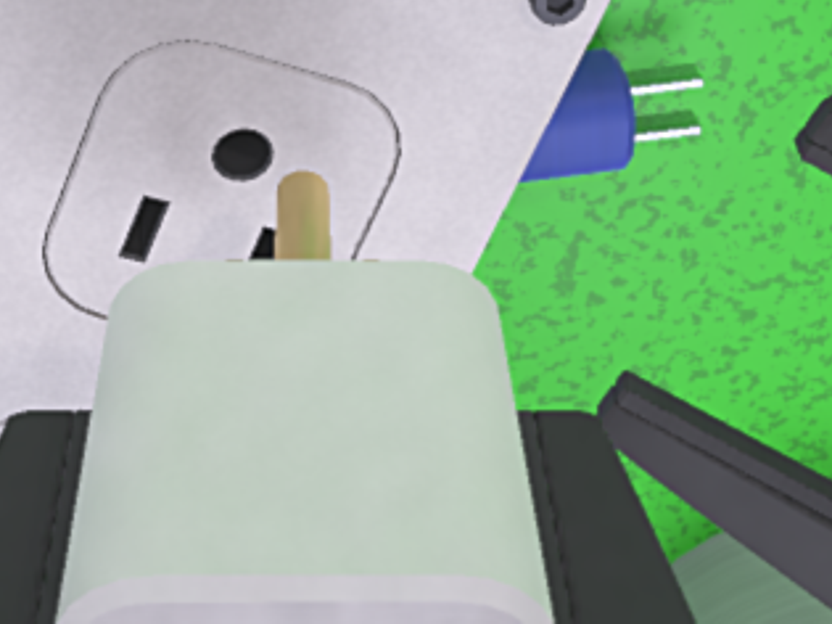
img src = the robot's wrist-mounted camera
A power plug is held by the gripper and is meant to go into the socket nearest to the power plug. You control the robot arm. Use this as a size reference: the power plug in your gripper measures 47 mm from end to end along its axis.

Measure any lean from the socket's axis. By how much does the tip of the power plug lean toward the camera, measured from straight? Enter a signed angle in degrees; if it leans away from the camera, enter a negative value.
2°
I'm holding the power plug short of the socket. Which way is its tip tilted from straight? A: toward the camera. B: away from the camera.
A
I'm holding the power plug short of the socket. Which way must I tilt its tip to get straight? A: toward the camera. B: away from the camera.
B
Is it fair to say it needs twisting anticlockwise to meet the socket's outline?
No
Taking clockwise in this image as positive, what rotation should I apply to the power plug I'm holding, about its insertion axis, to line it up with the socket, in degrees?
+22°
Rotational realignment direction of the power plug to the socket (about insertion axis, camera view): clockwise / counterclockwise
clockwise
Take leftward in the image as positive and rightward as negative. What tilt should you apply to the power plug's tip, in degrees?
7°
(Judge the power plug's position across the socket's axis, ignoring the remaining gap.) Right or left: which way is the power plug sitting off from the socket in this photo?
right
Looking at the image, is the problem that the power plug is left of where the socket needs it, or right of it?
It's right of it.
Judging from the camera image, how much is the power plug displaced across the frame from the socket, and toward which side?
7 mm toward the right
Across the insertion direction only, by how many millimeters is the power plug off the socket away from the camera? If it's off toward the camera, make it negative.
-2 mm
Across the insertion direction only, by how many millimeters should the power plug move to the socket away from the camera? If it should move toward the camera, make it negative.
+2 mm
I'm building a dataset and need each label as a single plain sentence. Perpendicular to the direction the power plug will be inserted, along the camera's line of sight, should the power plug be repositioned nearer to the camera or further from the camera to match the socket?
It should be repositioned further from the camera.
